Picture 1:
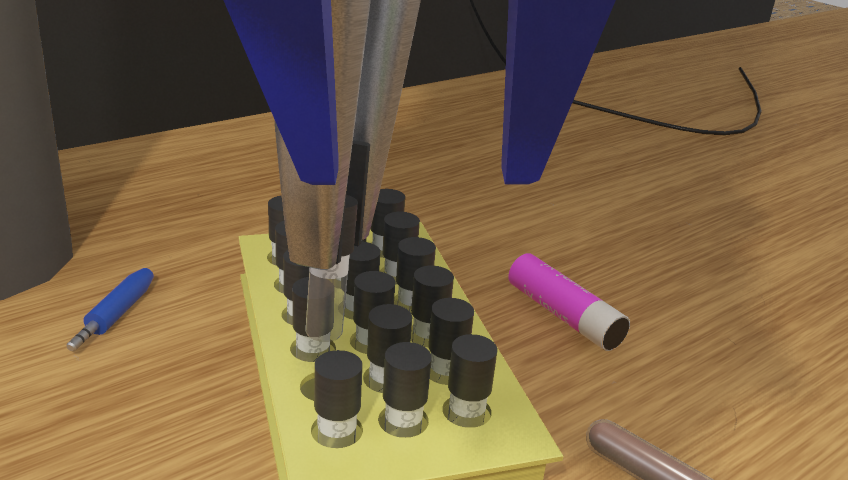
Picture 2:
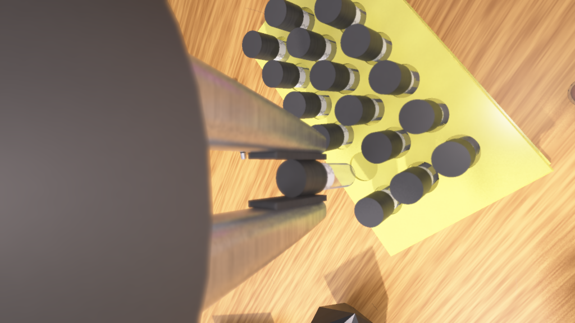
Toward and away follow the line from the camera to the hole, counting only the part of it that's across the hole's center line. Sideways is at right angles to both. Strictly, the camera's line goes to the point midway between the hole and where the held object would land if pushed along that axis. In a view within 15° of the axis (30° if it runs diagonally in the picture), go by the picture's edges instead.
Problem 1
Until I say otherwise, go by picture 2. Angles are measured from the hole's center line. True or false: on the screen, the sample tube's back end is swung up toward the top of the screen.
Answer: True

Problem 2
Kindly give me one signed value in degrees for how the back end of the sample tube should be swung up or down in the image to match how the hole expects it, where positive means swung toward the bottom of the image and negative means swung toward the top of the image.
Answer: +8°

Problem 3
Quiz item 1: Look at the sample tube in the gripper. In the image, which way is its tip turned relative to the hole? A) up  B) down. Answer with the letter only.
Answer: B

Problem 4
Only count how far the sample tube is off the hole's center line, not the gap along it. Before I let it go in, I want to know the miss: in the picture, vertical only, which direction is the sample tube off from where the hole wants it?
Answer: Down

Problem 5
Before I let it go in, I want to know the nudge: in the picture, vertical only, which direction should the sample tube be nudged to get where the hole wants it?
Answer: Up
